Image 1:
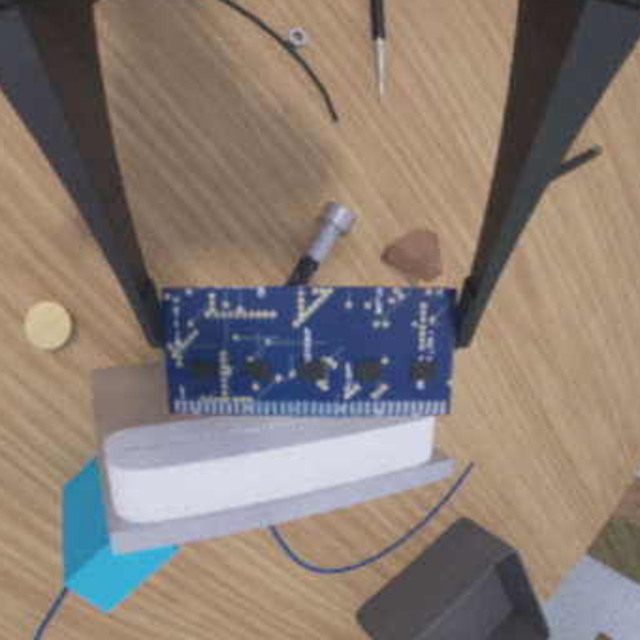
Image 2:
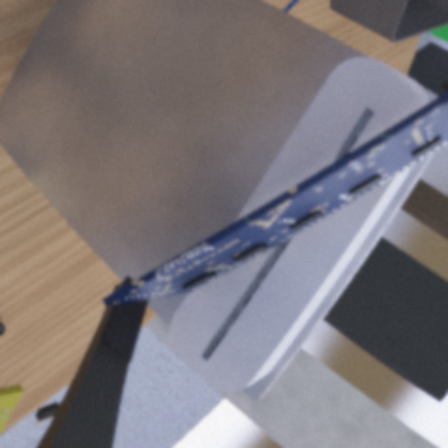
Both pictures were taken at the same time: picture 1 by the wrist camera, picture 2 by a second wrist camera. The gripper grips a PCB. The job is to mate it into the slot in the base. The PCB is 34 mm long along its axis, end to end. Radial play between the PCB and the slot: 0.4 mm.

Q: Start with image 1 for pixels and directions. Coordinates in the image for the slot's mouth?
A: (268, 427)

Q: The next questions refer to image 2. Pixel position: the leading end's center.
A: (316, 219)

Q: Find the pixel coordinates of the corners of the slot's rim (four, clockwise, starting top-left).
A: (364, 109), (373, 115), (208, 359), (201, 353)

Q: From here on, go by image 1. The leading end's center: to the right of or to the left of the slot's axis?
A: Right

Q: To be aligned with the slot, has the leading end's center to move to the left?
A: Yes

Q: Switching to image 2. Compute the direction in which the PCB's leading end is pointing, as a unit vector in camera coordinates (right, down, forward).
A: [0.34, 0.19, 0.92]

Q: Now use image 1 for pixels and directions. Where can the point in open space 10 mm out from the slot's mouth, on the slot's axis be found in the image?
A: (267, 391)

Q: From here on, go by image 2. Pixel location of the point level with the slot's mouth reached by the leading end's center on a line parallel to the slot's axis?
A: (320, 219)

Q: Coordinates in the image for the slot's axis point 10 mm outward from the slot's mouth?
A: (267, 243)

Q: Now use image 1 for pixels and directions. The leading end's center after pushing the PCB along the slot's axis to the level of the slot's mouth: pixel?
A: (308, 427)

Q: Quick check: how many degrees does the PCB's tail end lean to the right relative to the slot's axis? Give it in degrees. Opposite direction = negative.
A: -0.1

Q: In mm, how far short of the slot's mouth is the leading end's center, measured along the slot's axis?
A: 3.4 mm

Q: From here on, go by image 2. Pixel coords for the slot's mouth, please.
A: (283, 242)

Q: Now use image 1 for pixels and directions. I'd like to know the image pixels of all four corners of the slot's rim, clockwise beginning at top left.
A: (127, 446), (383, 406), (388, 408), (128, 450)

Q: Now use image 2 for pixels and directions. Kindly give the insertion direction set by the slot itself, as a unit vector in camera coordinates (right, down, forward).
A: [0.34, 0.18, 0.92]

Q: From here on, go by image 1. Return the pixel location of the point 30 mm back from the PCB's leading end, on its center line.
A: (308, 301)

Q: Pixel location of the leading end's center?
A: (308, 415)

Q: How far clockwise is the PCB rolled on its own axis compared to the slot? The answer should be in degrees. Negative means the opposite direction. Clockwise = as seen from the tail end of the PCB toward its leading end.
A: 26.3

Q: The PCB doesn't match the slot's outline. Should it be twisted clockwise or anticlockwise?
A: anticlockwise

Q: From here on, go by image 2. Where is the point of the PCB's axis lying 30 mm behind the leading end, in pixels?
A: (266, 214)
